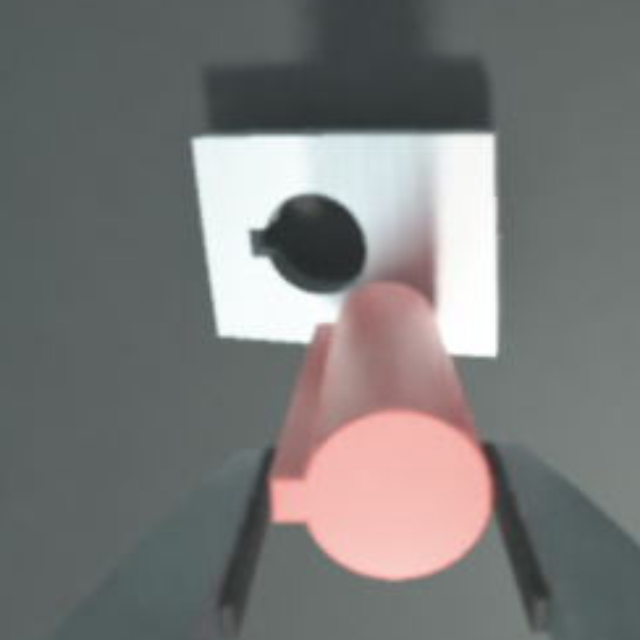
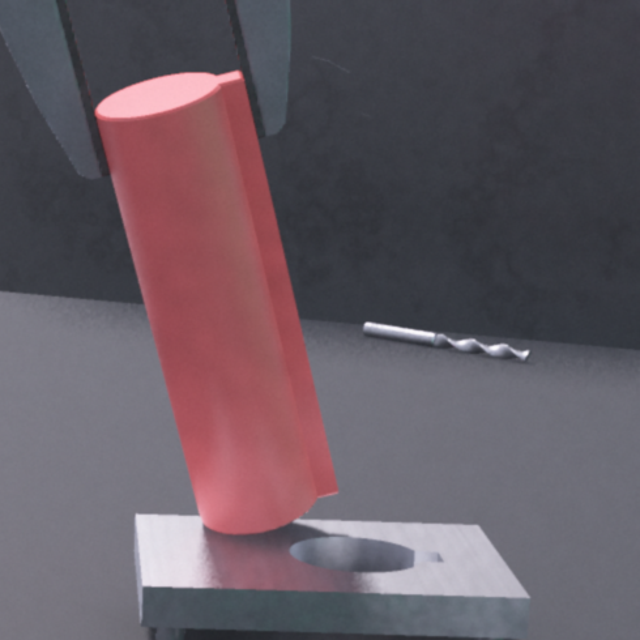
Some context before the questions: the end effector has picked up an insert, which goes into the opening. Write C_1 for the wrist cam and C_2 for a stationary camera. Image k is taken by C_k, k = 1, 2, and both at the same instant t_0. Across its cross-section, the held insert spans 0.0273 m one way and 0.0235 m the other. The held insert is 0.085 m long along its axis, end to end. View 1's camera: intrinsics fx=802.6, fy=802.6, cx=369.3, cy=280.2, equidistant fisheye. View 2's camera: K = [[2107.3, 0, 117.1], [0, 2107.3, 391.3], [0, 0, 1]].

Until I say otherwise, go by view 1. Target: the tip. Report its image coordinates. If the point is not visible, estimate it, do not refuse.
(385, 333)

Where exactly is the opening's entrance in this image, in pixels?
(314, 245)

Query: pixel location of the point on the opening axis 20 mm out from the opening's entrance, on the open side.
(281, 278)

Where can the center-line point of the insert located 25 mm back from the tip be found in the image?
(387, 364)

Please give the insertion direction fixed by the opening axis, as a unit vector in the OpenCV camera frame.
[0.28, -0.37, 0.89]

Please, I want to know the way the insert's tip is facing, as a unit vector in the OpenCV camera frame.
[0.00, -0.17, 0.98]

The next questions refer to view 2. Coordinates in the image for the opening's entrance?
(355, 554)

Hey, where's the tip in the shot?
(259, 505)

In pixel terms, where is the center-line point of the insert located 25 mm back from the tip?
(231, 391)

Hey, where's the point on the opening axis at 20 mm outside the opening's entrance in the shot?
(361, 449)

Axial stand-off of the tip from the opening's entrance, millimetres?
4.0 mm

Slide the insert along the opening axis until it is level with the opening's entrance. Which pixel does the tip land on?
(258, 525)

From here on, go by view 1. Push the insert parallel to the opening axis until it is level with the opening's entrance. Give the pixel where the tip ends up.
(390, 325)

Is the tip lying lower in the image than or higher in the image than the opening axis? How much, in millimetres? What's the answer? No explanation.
17.7 mm lower

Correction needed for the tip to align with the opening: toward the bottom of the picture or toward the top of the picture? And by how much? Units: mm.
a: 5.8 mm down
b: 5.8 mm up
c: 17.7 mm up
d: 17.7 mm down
c

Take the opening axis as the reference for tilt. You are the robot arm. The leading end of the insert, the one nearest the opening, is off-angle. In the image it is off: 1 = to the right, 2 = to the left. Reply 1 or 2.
2

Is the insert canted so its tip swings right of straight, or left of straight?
Left

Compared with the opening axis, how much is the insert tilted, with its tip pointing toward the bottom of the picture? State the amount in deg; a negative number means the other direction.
13

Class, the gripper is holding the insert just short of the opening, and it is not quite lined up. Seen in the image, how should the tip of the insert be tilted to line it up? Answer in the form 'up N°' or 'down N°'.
up 13°

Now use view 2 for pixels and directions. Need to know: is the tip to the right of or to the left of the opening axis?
left

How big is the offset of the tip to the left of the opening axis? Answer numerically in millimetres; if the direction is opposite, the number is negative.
18.7
